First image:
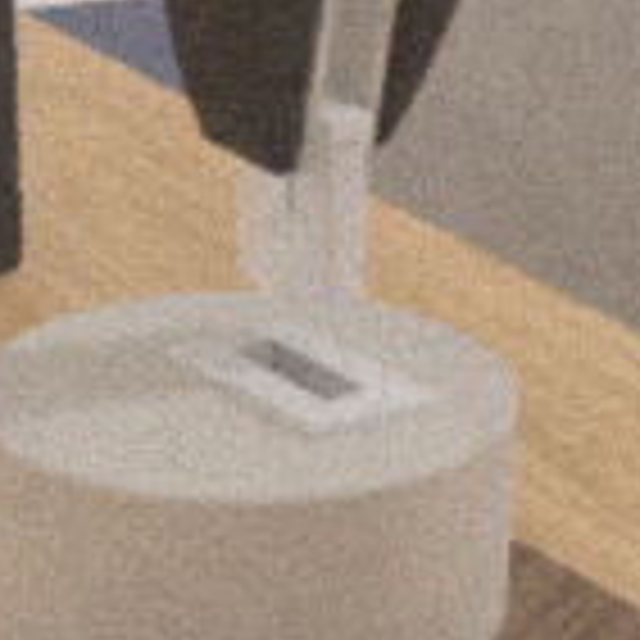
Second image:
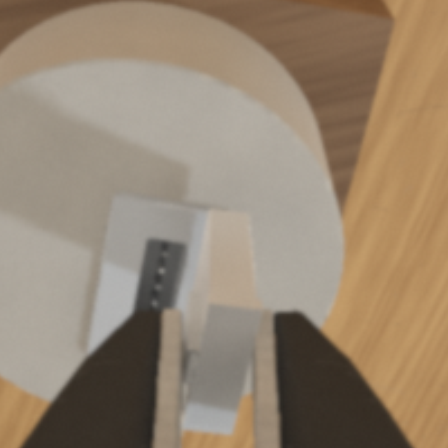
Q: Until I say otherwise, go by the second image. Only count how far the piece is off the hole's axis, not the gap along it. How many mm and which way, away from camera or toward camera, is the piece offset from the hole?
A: 8.7 mm toward the camera.
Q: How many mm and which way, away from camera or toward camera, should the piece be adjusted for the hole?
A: 8.7 mm away from the camera.
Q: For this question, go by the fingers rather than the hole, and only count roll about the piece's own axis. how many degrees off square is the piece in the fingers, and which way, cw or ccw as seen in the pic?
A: 10° cw
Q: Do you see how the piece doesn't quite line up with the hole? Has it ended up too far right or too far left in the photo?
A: It's ended up too far right.
